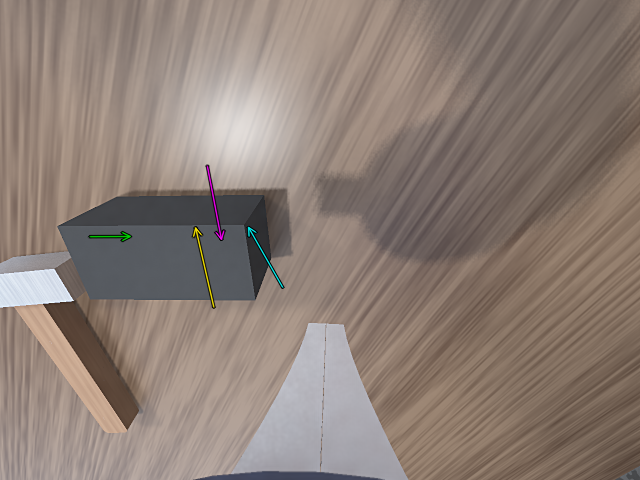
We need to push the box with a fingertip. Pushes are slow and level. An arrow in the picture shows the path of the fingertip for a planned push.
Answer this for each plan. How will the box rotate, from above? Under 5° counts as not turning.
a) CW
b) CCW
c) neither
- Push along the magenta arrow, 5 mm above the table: a
